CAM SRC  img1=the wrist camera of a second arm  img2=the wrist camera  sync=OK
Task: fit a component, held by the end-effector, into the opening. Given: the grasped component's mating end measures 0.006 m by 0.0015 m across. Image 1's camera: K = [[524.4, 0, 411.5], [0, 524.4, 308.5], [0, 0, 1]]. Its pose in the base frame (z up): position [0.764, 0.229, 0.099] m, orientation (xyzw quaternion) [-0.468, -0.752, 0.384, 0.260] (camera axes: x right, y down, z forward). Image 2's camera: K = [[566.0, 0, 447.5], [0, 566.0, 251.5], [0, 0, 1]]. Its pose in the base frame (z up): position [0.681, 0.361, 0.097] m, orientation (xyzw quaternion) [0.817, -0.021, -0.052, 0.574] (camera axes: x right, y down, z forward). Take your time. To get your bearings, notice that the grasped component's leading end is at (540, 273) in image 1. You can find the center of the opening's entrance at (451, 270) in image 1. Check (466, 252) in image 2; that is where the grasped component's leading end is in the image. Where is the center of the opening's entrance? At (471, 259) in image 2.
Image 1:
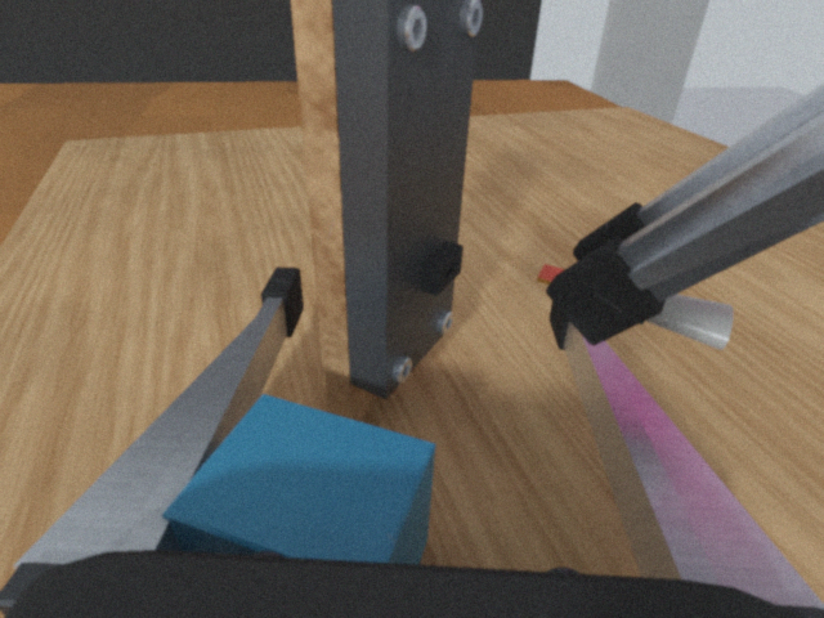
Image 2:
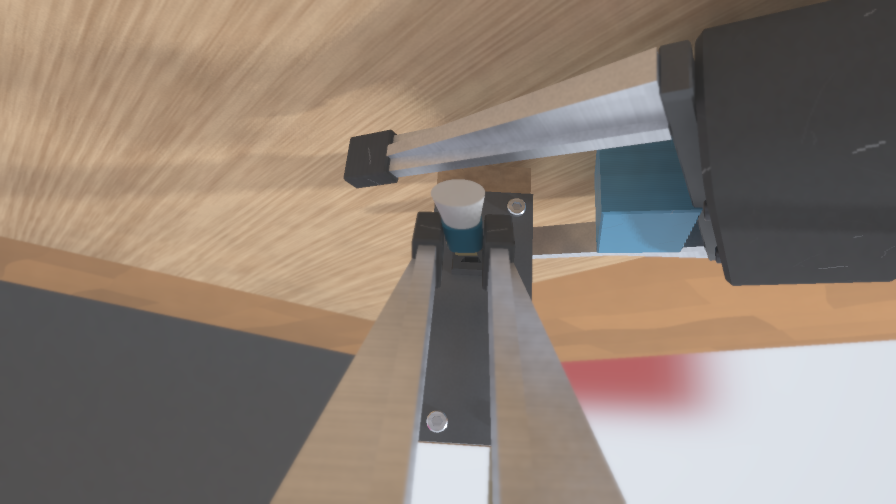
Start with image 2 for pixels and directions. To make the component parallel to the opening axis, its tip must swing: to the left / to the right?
left
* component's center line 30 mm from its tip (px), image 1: (698, 319)
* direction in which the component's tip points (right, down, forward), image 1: [-0.90, -0.30, 0.32]
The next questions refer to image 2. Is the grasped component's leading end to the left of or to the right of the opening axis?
left
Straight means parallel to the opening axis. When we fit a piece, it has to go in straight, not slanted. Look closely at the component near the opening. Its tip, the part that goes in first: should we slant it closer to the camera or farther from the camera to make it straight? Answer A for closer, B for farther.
B
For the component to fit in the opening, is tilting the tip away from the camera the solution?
Yes
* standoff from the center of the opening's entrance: 19.0 mm
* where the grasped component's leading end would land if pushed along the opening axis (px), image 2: (465, 273)
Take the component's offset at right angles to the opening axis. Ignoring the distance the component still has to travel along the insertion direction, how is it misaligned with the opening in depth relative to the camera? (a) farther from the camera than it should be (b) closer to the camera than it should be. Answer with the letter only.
b
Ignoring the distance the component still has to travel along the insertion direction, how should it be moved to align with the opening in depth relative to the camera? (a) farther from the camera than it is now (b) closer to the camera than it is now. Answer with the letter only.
a
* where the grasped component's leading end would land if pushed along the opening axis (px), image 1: (456, 248)
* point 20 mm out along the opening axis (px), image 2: (473, 236)
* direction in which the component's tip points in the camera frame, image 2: [0.09, 0.38, 0.92]
